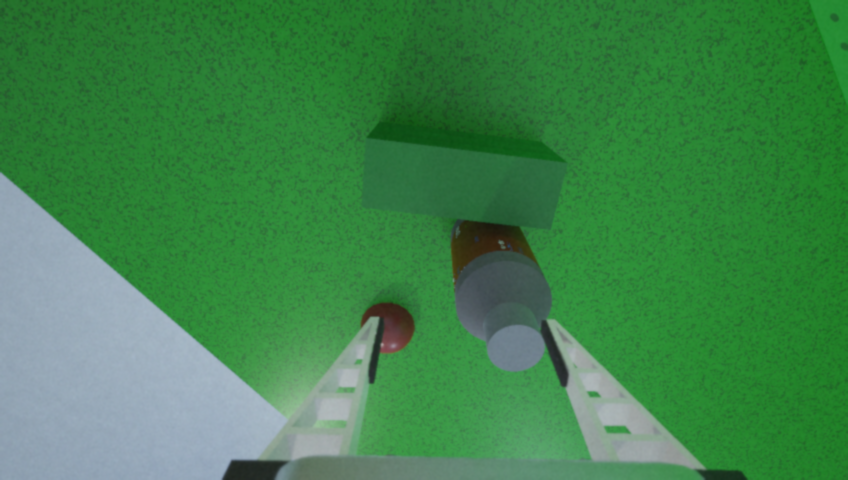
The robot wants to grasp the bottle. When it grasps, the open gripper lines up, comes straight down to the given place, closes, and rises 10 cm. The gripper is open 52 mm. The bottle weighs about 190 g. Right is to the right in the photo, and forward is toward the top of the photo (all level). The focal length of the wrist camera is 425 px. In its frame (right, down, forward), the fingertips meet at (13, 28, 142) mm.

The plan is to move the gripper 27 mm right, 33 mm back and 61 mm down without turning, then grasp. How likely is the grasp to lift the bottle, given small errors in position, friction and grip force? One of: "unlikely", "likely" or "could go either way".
unlikely

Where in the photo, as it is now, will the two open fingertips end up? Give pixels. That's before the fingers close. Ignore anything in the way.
(455, 308) and (560, 310)

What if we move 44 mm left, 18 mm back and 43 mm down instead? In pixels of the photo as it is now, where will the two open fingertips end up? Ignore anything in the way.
(296, 300) and (413, 301)

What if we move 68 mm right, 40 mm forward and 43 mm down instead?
(567, 173) and (703, 174)

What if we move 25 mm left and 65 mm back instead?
(328, 460) and (459, 462)

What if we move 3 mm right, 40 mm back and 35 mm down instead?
(402, 353) and (518, 355)
